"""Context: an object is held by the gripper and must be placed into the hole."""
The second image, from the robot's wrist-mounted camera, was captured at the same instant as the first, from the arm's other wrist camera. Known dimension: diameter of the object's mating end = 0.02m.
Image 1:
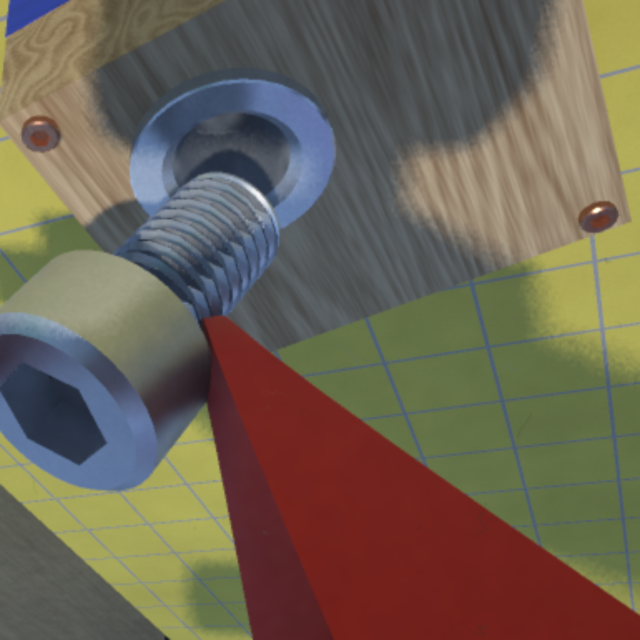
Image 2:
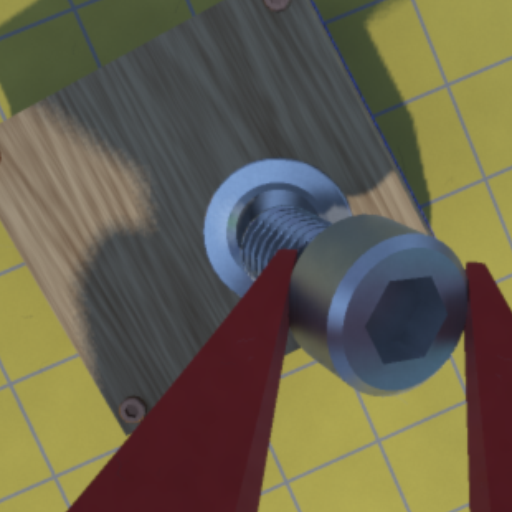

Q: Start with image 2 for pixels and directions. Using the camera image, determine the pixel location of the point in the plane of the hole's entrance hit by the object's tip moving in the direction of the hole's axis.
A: (285, 236)

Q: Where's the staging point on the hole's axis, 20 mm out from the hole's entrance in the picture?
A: (267, 248)

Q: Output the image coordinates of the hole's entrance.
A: (278, 234)

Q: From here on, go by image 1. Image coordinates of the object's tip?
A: (229, 221)

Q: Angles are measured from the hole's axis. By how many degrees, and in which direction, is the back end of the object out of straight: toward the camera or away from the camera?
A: 13.4°, toward the camera

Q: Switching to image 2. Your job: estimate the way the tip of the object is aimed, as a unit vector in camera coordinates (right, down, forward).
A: [-0.52, -0.24, 0.82]

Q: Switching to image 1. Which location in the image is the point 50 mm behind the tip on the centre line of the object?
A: (61, 404)

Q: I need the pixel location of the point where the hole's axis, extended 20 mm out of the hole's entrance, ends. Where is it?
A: (243, 246)

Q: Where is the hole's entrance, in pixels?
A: (232, 169)

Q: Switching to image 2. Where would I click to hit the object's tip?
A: (278, 246)

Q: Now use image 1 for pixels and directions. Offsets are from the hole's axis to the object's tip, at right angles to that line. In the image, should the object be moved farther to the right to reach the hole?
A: Yes

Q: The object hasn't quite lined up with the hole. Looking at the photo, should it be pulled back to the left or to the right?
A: It should be pulled back to the right.

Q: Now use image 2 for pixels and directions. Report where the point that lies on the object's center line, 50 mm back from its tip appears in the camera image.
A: (400, 315)

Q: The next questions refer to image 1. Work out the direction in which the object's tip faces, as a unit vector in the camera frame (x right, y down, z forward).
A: [0.55, -0.59, 0.59]

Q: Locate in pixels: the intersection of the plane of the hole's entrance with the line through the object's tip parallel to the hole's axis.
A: (221, 168)

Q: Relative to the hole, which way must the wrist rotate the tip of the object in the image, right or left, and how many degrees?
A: Left, 31.2 degrees
